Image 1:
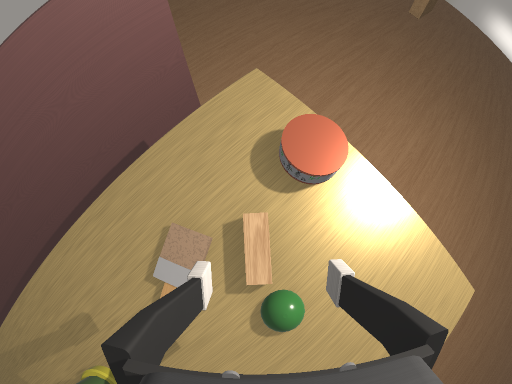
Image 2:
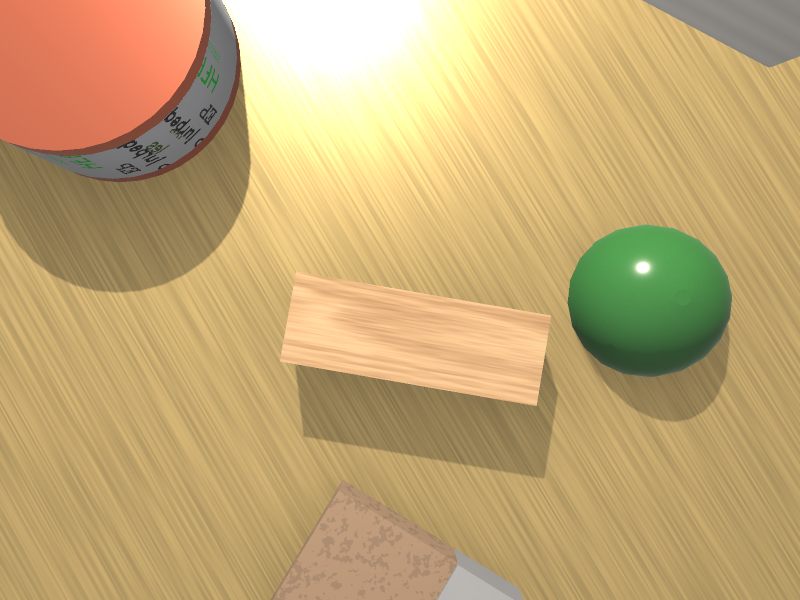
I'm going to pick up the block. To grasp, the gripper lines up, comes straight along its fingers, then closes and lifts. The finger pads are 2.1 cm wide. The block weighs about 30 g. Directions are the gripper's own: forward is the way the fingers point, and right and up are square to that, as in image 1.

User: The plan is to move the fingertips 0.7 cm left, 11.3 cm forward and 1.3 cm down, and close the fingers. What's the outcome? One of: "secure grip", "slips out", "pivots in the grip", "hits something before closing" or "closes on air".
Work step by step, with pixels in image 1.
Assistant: Open fingertips: [223, 246] and [292, 246]
Their height above the table: 1.1 cm
Way in: clear.
The fingers overlap it by 1.6 cm from their tips.
Width at the pads: 2.8 cm
Once gripped, the pads press on it head-on.
Weight: about 30 g
Center of mass: [257, 248]
The pads can hold that.
Answer: secure grip

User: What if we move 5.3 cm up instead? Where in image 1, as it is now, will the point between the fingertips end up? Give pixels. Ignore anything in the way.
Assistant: [271, 200]

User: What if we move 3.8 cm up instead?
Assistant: [271, 223]
